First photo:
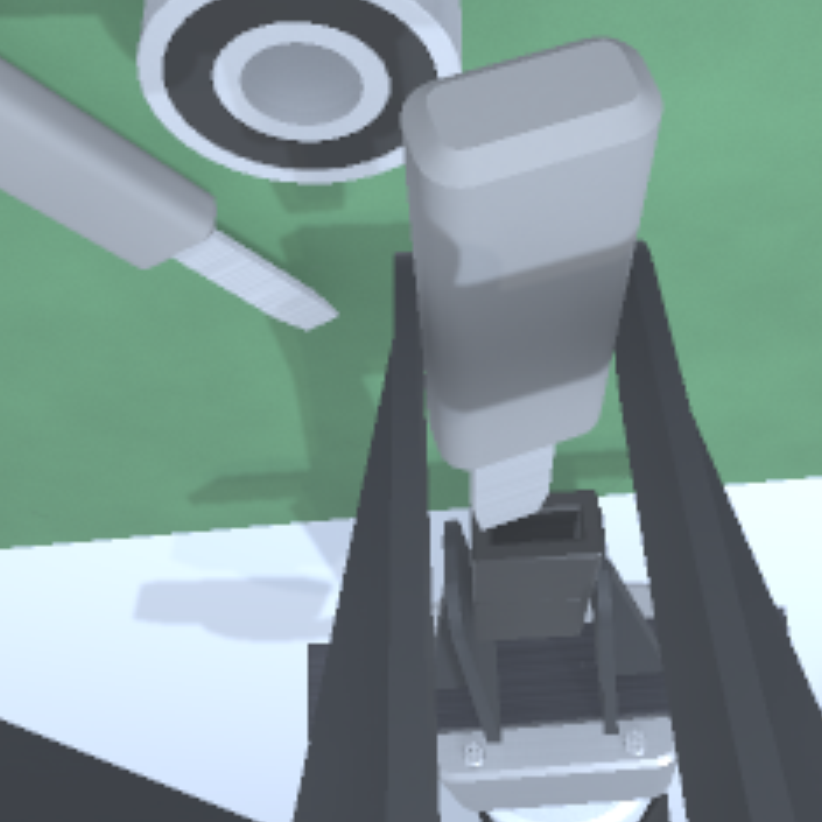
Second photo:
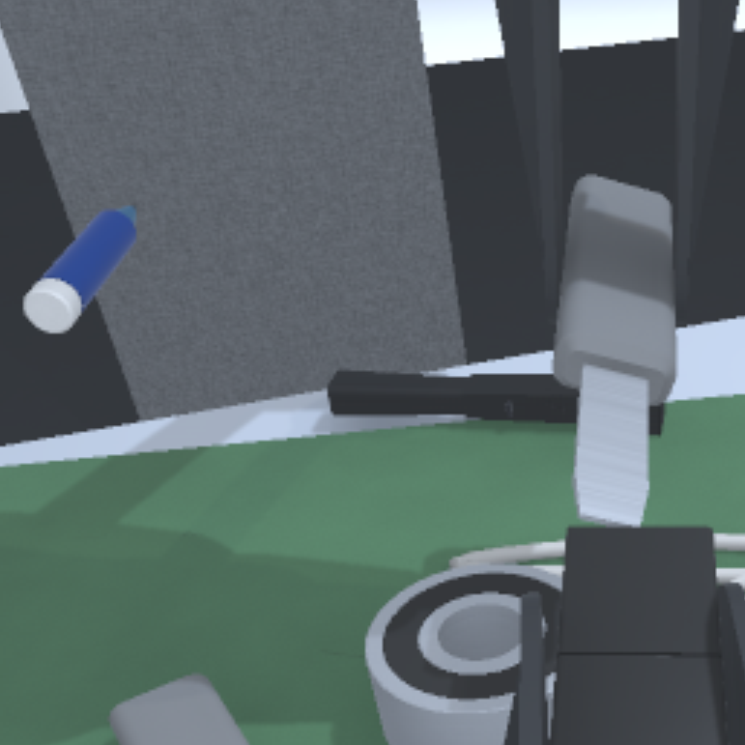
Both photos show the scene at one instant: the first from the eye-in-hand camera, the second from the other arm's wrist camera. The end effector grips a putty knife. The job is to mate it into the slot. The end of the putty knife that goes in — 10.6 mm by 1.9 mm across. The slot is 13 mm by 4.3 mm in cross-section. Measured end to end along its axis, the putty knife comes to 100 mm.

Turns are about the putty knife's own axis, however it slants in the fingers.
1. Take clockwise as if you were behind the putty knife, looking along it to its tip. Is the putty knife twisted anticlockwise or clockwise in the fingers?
anticlockwise

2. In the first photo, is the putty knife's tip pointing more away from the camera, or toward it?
away
